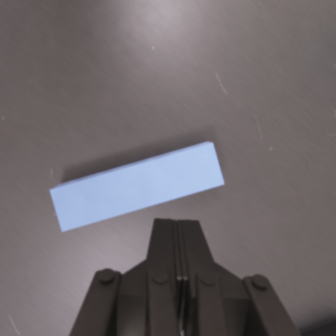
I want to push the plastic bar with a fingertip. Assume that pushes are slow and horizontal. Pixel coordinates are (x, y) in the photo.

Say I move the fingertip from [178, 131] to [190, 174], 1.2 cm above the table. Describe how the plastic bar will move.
It slides, and turns clockwise by about 25° (seen from above).
